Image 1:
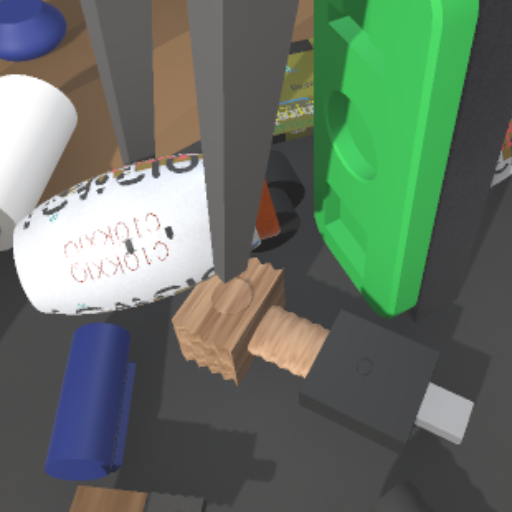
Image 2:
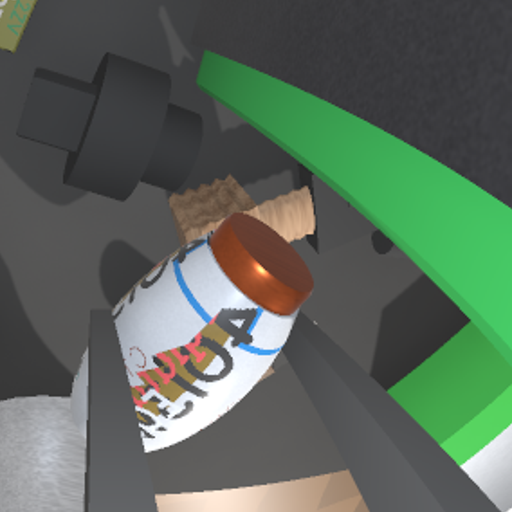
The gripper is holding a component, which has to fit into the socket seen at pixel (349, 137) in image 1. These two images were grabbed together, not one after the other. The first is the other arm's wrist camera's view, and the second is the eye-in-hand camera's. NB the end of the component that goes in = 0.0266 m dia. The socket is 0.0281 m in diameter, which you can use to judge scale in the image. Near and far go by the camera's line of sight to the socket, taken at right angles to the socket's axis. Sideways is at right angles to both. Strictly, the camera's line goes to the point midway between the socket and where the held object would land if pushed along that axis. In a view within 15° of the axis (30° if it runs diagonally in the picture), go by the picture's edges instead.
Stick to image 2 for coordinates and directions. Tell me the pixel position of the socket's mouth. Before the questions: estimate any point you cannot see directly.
[389, 193]

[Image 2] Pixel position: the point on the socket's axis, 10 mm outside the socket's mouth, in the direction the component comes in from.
[367, 241]

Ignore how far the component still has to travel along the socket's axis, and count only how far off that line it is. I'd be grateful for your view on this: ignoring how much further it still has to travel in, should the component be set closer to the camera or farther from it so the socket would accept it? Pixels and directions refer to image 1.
closer

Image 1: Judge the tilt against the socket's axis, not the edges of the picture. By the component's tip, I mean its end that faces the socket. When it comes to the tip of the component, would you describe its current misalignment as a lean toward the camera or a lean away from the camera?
Toward

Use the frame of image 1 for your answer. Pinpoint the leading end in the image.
[268, 192]

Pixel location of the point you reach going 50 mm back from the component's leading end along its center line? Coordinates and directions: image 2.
[151, 377]

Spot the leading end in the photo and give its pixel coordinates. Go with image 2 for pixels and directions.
[273, 250]

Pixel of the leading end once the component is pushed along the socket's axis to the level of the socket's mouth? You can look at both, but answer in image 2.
[316, 149]

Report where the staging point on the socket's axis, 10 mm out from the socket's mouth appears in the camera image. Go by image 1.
[320, 149]

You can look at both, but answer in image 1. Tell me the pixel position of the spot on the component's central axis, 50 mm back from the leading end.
[108, 242]

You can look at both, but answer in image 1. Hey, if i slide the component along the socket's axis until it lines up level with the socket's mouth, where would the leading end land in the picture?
[335, 163]

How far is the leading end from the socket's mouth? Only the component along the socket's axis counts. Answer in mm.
24.3 mm

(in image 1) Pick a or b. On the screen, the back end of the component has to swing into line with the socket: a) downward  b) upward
a

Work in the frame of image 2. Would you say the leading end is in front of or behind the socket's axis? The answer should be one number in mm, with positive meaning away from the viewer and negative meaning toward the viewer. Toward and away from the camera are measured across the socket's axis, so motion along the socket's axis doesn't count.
9.4

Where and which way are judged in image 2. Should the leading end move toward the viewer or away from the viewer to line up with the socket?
Toward
